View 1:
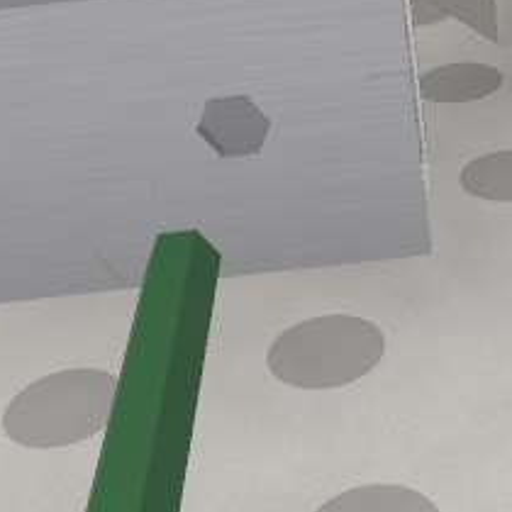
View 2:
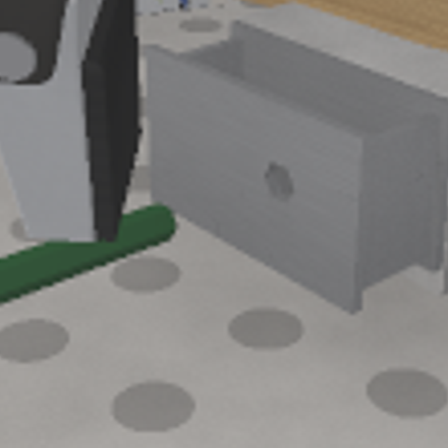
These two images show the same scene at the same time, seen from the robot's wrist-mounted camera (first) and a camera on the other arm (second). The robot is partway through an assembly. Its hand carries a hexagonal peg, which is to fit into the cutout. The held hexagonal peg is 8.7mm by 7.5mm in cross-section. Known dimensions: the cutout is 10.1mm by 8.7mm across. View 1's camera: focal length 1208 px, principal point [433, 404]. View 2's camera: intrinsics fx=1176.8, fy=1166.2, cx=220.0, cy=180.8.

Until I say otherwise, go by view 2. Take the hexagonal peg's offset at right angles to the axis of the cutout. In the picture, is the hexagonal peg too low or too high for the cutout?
It's too high in the picture.
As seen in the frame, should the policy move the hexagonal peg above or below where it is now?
Below
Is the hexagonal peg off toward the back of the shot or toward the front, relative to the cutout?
Toward the back
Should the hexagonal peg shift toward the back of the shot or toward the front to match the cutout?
Toward the front
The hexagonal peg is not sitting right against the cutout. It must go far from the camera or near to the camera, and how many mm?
Near to the camera, by 3.6 mm.
